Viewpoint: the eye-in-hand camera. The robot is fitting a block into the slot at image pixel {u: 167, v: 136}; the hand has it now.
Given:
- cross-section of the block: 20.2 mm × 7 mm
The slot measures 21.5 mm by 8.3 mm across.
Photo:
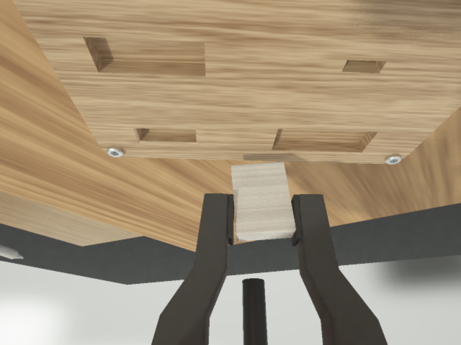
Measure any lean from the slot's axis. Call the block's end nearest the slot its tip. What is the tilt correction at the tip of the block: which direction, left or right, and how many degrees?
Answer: Right, 4°

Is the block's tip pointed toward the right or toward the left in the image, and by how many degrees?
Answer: Toward the left, 4°

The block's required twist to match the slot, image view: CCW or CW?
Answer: CW

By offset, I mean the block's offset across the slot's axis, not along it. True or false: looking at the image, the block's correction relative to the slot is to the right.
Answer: False

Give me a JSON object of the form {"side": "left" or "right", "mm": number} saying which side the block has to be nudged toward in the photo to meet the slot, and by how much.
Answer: {"side": "left", "mm": 34.7}

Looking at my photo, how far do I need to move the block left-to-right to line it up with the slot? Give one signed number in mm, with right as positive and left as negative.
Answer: -34.7 mm

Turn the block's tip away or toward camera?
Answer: toward

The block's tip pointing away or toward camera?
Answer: away

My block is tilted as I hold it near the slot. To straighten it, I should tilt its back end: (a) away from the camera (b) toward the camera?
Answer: a

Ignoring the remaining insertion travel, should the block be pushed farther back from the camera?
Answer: No.
